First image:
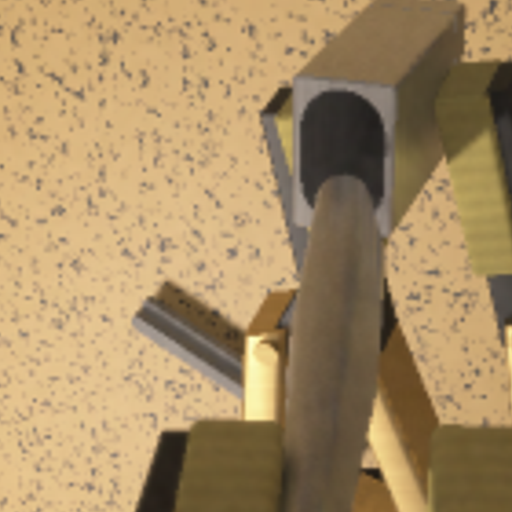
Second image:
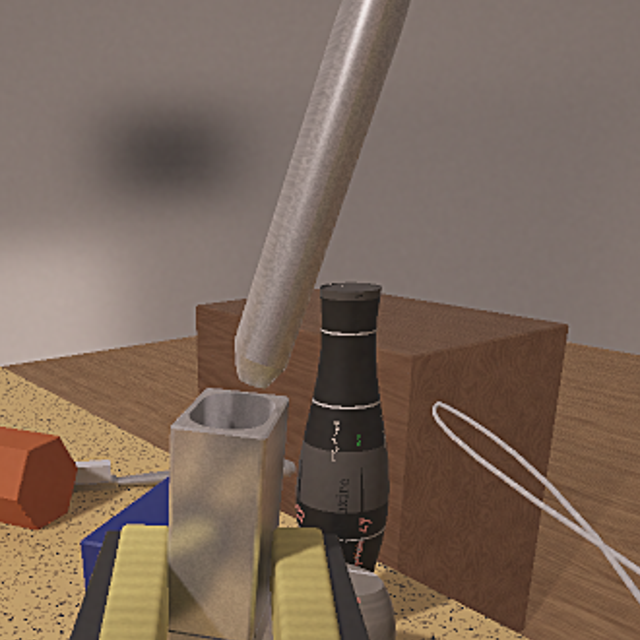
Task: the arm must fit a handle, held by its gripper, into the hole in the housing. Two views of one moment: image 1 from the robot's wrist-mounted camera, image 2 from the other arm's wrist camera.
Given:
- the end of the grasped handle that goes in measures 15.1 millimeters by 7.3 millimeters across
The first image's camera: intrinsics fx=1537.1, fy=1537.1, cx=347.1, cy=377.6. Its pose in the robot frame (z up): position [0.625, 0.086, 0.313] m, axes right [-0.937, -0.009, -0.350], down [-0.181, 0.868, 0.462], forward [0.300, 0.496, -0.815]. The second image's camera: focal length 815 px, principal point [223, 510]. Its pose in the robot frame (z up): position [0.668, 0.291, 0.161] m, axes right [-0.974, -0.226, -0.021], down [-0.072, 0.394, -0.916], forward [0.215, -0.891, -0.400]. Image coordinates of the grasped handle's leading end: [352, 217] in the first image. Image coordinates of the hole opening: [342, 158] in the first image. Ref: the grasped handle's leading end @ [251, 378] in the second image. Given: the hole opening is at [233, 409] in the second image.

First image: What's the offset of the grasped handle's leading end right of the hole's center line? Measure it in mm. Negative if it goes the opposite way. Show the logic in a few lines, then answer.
Leading end at [352, 217], hole at [342, 158]
Gap along the axis ≈ 7.0 mm
Pushed straight in, it lands at [366, 198]
Its miss has a component of 24.7 px right
Scale that way ≈ 6.86 px/mm
Offset = 24.7 / 6.86 = 3.6 mm
=> 3.6
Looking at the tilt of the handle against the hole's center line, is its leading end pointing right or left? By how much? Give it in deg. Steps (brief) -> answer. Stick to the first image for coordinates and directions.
Leading end at [352, 217]
50 mm back along its center line: [332, 369]
If it were straight, that would be at [224, 390]
The difference has a component of 105.3 px right
At about 8.76 px/mm, that's 105.3 / 8.76 = 12.0 mm
Its rear end leans asin(12.0 / 50) = 14° that way, so its leading end points left
=> 14° left
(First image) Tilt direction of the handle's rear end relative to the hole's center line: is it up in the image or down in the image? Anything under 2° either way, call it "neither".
up
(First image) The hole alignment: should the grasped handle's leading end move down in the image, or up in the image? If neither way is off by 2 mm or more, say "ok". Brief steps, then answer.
Leading end at [352, 217], hole at [342, 158]
Gap along the axis ≈ 7.0 mm
Pushed straight in, it lands at [366, 198]
Its miss has a component of 37.4 px down in the image
Scale that way ≈ 6.64 px/mm
Offset = 37.4 / 6.64 = 5.6 mm
=> up
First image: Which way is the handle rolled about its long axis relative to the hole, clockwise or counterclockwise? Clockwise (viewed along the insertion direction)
counterclockwise
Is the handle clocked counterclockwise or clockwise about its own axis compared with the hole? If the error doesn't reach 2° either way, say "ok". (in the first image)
counterclockwise
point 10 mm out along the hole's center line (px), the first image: [320, 184]
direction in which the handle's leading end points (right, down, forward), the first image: [0.05, -0.42, 0.91]
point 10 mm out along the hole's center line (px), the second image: [236, 348]
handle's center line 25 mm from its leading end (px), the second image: [306, 210]
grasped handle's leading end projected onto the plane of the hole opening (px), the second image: [248, 422]
